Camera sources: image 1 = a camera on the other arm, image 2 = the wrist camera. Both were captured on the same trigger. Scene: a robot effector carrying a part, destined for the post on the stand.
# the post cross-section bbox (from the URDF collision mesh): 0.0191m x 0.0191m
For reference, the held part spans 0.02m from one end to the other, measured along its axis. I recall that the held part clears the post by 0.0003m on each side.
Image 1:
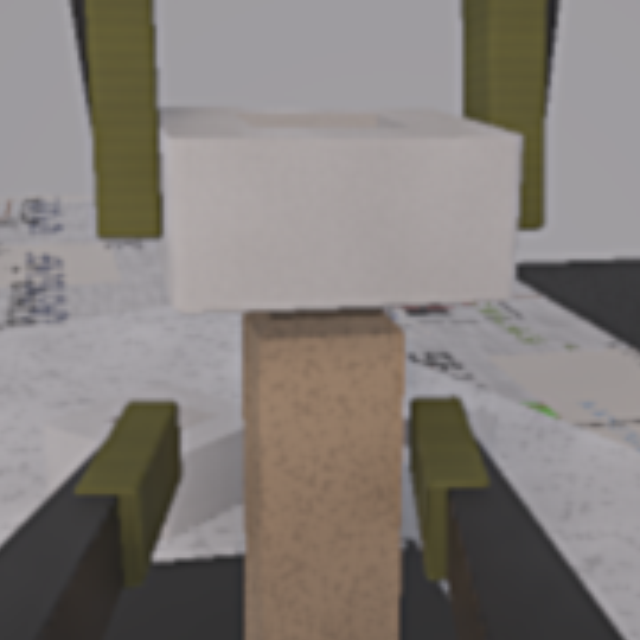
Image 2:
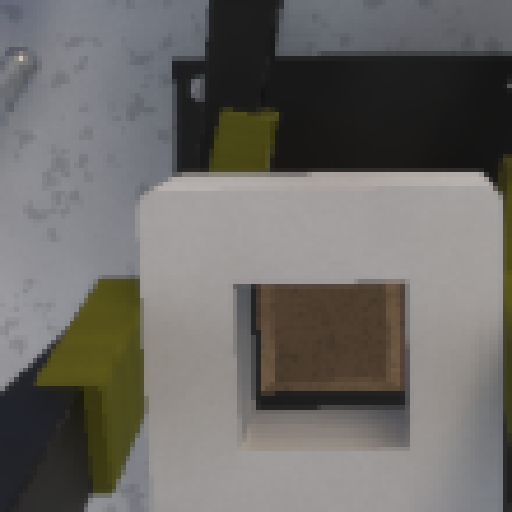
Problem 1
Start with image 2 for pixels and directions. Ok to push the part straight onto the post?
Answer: Yes. It's lined up and straight, so push it straight on.
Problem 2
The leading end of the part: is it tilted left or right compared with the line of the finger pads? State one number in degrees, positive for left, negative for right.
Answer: 0.0
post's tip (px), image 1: (320, 303)
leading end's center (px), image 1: (319, 270)
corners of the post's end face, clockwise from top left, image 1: (256, 292), (362, 288), (387, 315), (272, 319)
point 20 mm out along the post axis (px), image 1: (320, 154)
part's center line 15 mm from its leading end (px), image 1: (320, 158)
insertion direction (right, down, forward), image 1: [-0.02, 0.96, 0.29]
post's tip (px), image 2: (330, 324)
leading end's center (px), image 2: (329, 333)
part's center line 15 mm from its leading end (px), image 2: (324, 359)
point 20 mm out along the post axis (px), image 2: (323, 357)
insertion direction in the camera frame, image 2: [-0.04, -0.12, 0.99]
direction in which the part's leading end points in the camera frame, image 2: [-0.04, -0.12, 0.99]
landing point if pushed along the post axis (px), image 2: (330, 327)
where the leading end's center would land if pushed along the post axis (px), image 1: (319, 302)
